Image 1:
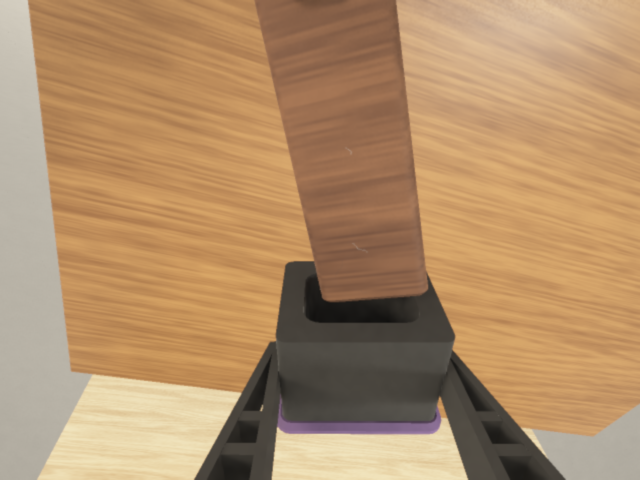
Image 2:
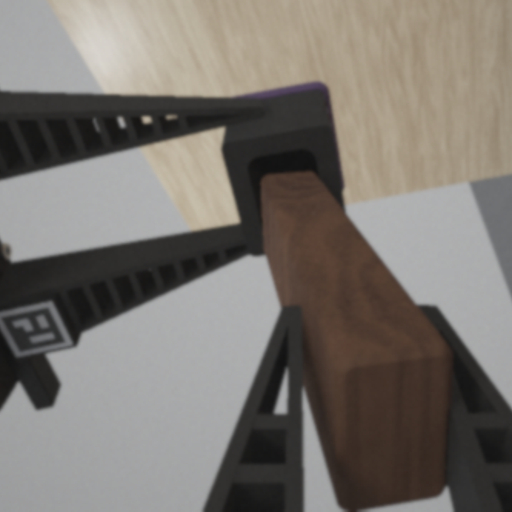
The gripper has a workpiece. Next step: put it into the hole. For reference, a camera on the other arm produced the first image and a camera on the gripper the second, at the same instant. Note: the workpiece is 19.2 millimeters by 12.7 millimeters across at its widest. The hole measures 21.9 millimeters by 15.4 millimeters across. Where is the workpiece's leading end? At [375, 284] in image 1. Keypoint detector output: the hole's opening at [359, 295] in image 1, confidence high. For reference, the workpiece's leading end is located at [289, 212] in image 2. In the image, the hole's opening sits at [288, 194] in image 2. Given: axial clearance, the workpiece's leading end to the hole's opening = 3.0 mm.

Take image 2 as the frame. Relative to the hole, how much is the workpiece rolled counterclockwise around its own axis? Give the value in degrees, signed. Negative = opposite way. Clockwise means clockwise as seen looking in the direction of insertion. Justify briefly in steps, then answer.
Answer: Across its tip, its midline runs from [266, 215] to [313, 210]
Matched to the hole, that would run from [266, 218] to [313, 207]
So it's rolled about 10° clockwise
Answer: -10

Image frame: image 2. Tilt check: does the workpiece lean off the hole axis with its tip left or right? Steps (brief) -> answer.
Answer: Tip at [289, 212]
50 mm back along its center line: [348, 334]
If it were straight, that would be at [299, 404]
The difference has a component of 51.4 px right
At about 7.11 px/mm, that's 51.4 / 7.11 = 7.2 mm
Its rear end leans asin(7.2 / 50) = 8° that way, so its tip points left
Answer: Left

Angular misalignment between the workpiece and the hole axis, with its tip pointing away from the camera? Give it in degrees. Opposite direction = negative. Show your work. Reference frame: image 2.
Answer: Tip at [289, 212]
50 mm back along its center line: [348, 334]
If it were straight, that would be at [299, 404]
The difference has a component of 56.6 px toward the camera
At about 5.1 px/mm, that's 56.6 / 5.1 = 11.1 mm
Its rear end leans asin(11.1 / 50) = 13° that way, so its tip points away from the camera
Answer: 13

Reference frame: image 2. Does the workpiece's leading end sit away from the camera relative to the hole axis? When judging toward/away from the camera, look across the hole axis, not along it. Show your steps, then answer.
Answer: Image 2: tip at [289, 212], hole at [288, 194]
Image 1: tip at [375, 284], hole at [359, 295]
Let g be the gap along the axis, d the offset away from image 2's camera, and s the offset to the right in image 2
s ≈ 0.2 mm
In image 2 it looks 4.1 mm out along the axis: 0.52 g + 0.86 d = 4.1
In image 1 it looks 2.4 mm out along the axis: 0.78 g + 0.63 s = 2.4
Solving: g = 2.9 mm, d = 3.0 mm
Answer: Yes
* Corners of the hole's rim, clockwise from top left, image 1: [305, 273], [405, 272], [423, 322], [302, 322]
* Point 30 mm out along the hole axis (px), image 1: [369, 146]
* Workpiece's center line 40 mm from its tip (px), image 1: [337, 60]
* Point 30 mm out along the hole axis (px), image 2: [292, 281]
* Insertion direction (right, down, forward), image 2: [-0.03, -0.44, 0.90]
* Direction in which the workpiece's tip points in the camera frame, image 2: [-0.16, -0.22, 0.96]
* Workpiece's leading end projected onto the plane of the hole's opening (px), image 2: [289, 205]
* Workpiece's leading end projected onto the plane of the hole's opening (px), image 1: [373, 296]

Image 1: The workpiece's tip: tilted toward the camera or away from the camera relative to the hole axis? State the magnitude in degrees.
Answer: Toward, 8°
